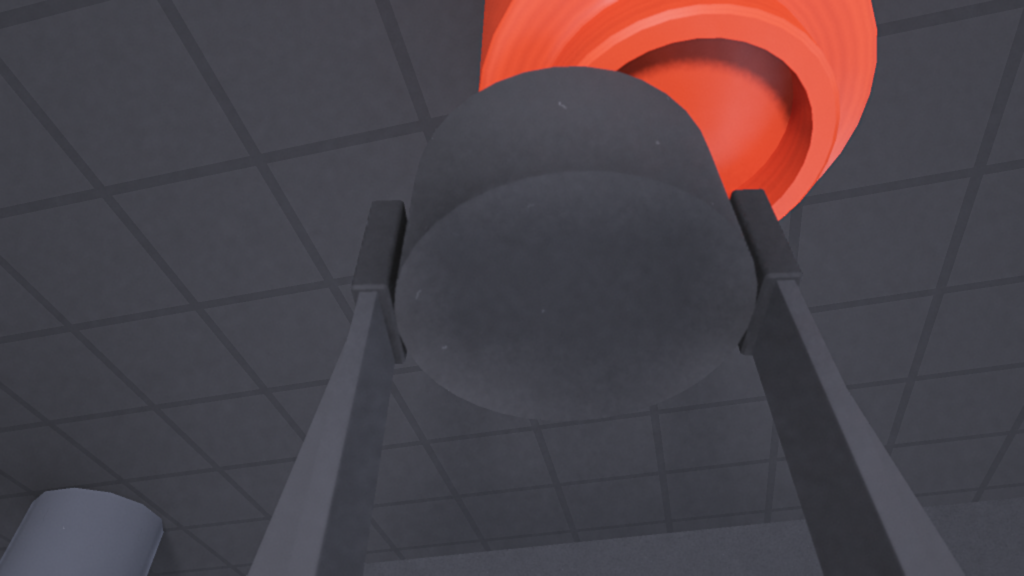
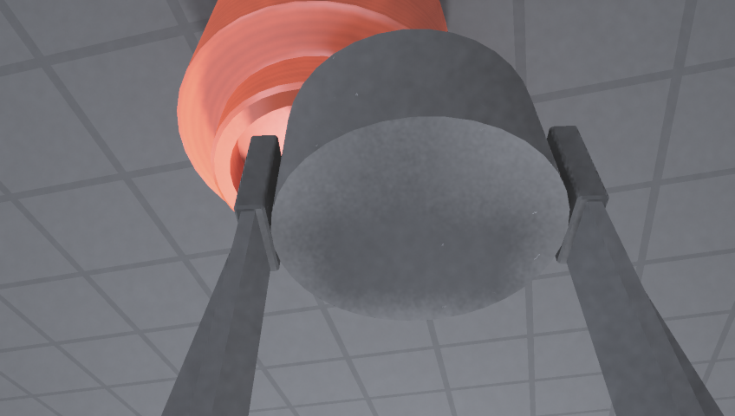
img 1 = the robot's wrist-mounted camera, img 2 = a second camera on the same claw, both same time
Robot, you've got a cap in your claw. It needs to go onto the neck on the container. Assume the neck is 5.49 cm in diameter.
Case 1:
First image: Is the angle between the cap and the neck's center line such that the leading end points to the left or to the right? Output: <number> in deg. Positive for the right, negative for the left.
0
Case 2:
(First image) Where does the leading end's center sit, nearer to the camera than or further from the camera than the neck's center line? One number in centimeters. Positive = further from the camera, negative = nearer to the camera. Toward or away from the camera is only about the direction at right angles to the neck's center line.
0.47
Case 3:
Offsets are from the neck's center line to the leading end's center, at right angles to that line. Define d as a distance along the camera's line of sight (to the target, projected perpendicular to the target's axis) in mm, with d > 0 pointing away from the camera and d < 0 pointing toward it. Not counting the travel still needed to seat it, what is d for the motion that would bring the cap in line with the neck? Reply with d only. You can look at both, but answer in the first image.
-4.7
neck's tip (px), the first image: (685, 156)
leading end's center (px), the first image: (562, 205)
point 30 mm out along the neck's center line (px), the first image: (723, 266)
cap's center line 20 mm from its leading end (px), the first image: (569, 275)
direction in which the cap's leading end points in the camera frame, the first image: [0.00, -0.70, 0.71]
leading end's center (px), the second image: (409, 143)
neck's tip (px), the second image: (319, 178)
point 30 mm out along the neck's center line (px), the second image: (311, 270)
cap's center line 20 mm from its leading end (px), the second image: (415, 201)
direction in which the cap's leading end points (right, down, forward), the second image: [0.00, -0.70, 0.71]
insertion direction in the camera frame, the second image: [0.00, -0.70, 0.71]
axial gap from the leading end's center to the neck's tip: 0.02 cm
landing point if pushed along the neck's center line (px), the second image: (409, 142)
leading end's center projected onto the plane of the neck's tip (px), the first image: (562, 205)
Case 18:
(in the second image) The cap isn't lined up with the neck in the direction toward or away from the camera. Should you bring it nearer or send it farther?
Farther
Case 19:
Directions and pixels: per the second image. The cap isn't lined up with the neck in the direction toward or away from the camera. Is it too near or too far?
Too near
